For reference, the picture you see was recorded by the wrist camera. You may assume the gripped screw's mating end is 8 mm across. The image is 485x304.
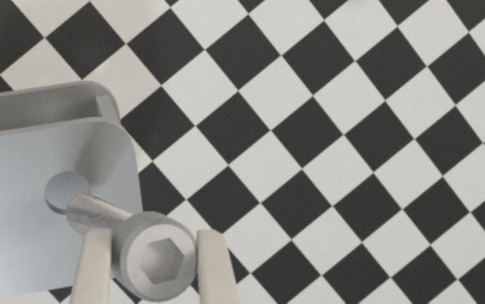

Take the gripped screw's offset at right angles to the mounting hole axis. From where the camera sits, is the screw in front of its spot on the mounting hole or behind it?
behind

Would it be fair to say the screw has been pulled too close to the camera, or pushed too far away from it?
pushed

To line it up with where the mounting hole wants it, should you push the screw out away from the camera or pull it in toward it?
Pull in

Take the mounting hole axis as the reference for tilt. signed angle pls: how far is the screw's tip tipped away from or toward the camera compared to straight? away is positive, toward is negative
+12°

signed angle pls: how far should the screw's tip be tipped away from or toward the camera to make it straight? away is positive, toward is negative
-12°

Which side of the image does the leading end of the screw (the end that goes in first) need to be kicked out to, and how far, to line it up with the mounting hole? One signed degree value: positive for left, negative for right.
-11°

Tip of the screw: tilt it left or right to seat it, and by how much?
Right by 11°

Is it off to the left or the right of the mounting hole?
right

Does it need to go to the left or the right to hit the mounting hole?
left

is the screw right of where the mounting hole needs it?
yes
